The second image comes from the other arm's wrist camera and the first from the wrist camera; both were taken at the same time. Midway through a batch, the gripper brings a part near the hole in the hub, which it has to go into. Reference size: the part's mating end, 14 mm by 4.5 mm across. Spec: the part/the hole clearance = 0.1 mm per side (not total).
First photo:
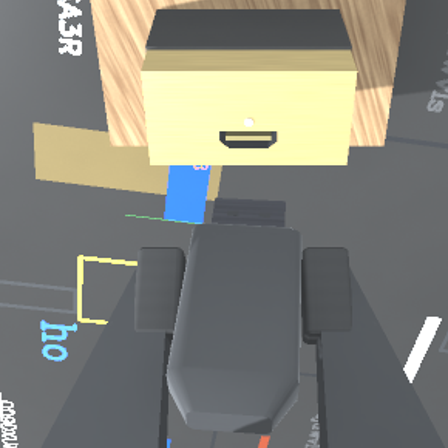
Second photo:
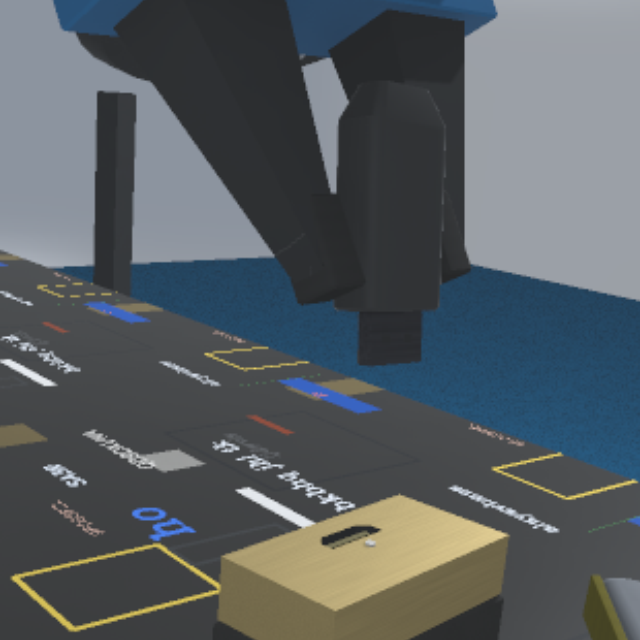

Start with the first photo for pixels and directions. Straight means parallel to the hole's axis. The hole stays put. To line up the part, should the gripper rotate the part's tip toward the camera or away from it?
Rotate the tip 8° away from the camera.
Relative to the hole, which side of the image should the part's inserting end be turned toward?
Left
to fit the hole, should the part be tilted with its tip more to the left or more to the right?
left
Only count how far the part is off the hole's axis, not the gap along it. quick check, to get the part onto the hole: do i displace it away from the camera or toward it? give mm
away from the camera, 5 mm
